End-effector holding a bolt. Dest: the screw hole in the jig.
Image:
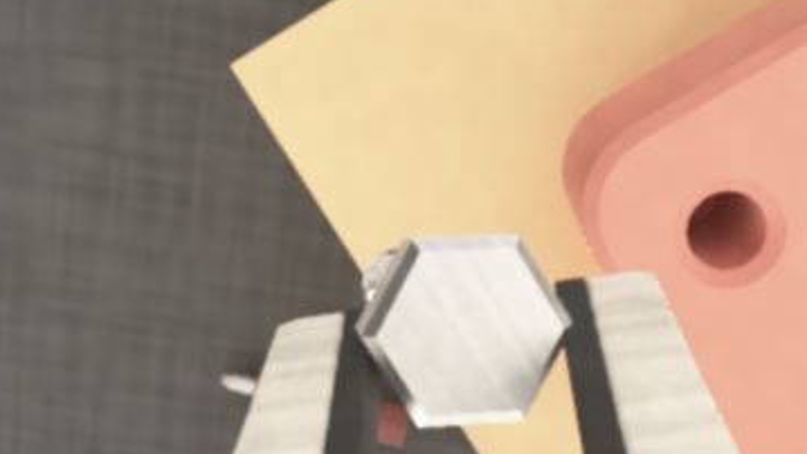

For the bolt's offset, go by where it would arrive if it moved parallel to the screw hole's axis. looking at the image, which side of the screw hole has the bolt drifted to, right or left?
left
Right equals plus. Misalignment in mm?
-33.8 mm
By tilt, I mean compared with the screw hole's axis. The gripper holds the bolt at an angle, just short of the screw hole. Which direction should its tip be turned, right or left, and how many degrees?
Right, 9 degrees
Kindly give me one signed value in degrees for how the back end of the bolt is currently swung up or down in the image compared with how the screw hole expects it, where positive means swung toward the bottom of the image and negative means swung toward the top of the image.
-10°
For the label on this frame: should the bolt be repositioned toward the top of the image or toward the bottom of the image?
Top
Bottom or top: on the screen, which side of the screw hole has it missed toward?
bottom
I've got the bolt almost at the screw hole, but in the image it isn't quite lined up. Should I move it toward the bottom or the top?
top
